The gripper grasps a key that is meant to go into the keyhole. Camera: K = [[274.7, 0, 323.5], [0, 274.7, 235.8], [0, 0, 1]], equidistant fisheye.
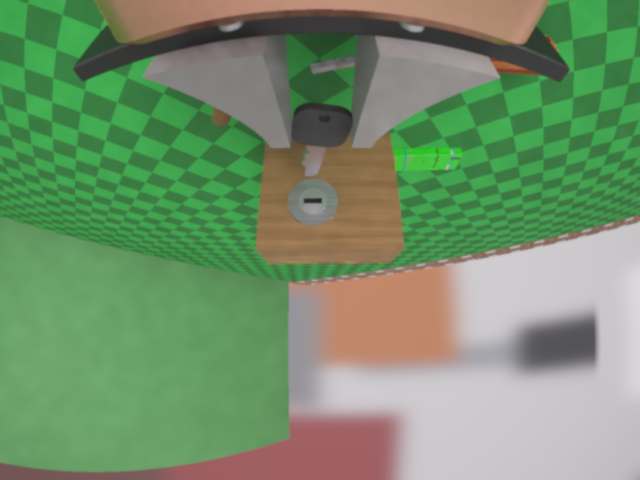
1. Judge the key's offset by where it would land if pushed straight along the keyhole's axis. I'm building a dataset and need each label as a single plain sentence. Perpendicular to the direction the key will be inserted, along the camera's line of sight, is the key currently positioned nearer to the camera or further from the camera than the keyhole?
It is positioned further from the camera.
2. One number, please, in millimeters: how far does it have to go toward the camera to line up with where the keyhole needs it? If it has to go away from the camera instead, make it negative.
+6.9 mm
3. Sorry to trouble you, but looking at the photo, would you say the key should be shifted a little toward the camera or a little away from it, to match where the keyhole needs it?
toward
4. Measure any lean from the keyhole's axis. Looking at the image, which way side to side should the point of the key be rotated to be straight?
Right
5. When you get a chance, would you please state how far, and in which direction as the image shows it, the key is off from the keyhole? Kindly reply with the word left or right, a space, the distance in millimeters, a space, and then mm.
left 1.5 mm
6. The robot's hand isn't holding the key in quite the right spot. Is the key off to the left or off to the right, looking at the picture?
It's off to the left.
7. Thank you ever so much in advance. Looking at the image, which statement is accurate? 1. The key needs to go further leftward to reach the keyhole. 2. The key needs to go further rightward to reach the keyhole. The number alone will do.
2
